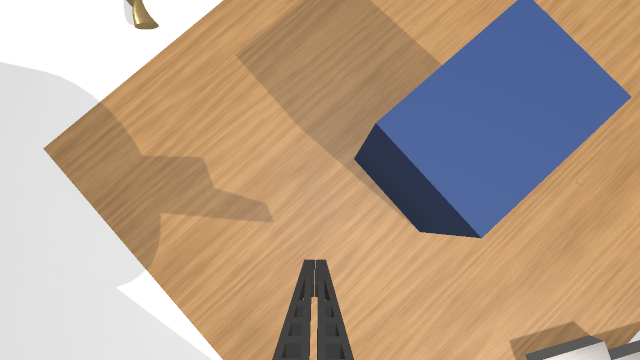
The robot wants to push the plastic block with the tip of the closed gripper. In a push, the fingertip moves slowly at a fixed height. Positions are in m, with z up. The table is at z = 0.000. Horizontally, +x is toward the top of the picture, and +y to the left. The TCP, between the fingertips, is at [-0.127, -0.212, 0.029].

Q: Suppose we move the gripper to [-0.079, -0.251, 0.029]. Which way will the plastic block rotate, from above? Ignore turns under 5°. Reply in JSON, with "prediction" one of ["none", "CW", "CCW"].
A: {"prediction": "CW"}

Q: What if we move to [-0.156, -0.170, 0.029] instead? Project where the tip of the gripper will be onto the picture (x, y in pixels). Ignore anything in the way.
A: [212, 338]

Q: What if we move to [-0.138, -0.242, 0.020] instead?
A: [383, 287]

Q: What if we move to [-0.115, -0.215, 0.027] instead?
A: [323, 237]

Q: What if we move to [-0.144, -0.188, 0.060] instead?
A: [242, 331]

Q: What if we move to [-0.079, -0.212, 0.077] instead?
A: [314, 121]

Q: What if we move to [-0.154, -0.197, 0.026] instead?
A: [280, 331]
